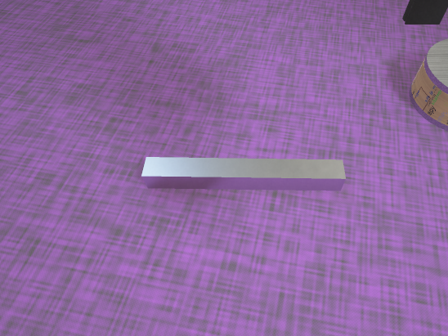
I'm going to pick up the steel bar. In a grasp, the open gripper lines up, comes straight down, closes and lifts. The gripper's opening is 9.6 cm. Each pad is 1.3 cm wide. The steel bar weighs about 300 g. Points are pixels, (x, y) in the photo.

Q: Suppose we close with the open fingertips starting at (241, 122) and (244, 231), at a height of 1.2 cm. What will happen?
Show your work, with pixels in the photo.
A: Way in: clear.
The fingers overlap it by 0.3 cm from their tips.
Width at the pads: 1.7 cm
Once gripped, the pads press on it head-on.
Weight: about 300 g
Center of mass: (244, 174), 0.1 cm horizontally from the middle of where it's gripped
The pads can hold that.
Answer: It's held firmly, and lifts cleanly.
